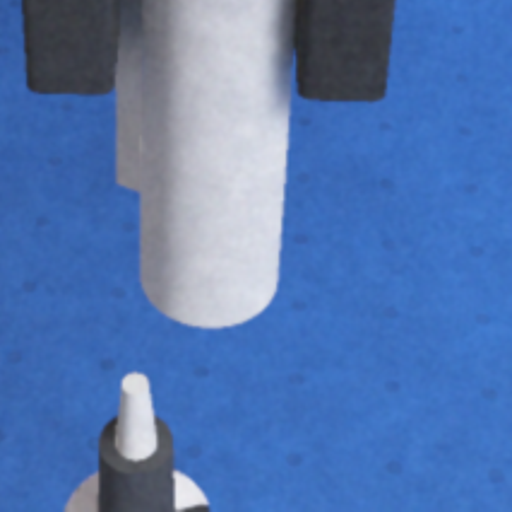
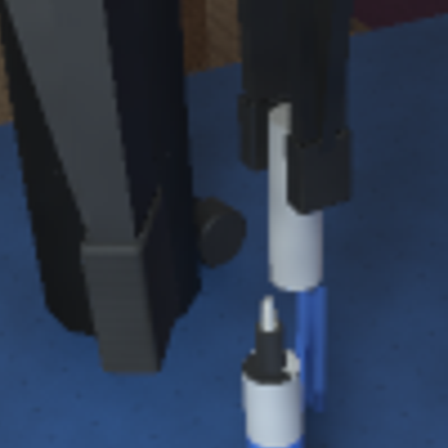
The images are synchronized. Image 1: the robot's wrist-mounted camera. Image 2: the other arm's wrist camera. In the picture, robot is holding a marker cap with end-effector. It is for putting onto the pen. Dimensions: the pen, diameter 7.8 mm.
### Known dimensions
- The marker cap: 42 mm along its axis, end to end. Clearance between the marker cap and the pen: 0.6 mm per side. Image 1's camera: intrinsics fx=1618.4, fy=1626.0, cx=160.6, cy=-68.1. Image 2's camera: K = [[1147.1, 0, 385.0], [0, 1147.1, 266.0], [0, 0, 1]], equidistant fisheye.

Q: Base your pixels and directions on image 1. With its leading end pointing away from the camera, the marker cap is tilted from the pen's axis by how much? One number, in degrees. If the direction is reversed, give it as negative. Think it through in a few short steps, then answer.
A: If it were straight, the marker cap would be seen about 42° from end-on
It's seen about 44° from end-on
Its rear end leans 44 - 42 = 2° away from the camera, so its leading end points towards the camera
So: -2

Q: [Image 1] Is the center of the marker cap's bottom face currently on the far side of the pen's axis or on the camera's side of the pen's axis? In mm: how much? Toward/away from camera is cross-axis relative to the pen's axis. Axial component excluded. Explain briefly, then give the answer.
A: Image 1: leading end at x=208, y=277, pen at x=135, y=383
Image 2: leading end at x=296, y=276, pen at x=267, y=299
Let g be the gap along the axis, d the offset away from image 1's camera, and s the offset to the right in image 1
s ≈ 6.5 mm
In image 1 it looks 9.0 mm out along the axis: 0.63 g + 0.78 d - 0.03 s = 9.0
In image 2 it looks 6.8 mm across the axis (right is positive): 0.87 d + 0.5 s = 6.8
Solving: g = 9.5 mm, d = 4.1 mm
So: far side, 4.1 mm

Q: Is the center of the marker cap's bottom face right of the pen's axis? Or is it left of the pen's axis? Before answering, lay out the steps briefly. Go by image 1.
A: Leading end at x=208, y=277, pen at x=135, y=383
Gap along the axis ≈ 9.4 mm
Pushed straight on, it lands at x=206, y=348
Its miss has a component of 71.4 px right
Scale that way ≈ 10.94 px/mm
Offset = 71.4 / 10.94 = 6.5 mm
So: right
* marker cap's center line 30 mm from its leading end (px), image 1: x=219, y=5
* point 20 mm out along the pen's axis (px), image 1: x=133, y=226
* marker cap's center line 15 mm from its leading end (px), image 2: x=296, y=222
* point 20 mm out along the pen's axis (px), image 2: x=264, y=231
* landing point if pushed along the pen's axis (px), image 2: x=297, y=307

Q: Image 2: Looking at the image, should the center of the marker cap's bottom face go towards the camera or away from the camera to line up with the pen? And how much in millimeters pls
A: away, 3.5 mm

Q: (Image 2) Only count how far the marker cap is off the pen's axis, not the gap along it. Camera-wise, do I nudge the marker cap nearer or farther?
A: farther
